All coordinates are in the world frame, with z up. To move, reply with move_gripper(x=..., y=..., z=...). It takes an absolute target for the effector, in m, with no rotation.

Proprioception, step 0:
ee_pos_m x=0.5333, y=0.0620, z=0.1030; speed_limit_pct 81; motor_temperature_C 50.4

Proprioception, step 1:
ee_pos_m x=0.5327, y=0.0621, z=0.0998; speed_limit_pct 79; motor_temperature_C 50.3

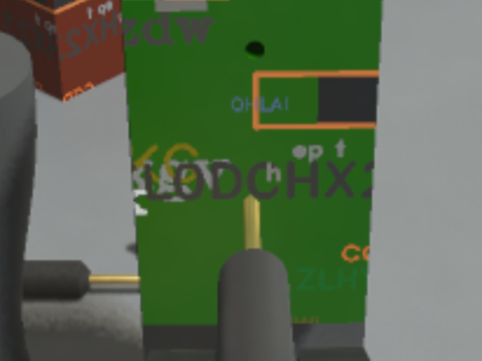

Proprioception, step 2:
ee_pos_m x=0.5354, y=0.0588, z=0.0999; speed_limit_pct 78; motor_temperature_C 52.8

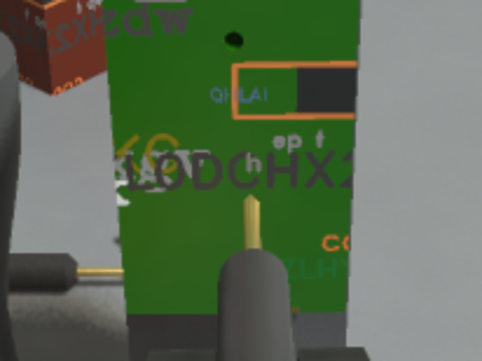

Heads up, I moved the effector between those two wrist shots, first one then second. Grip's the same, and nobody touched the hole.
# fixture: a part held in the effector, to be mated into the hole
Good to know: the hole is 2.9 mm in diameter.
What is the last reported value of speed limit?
78%
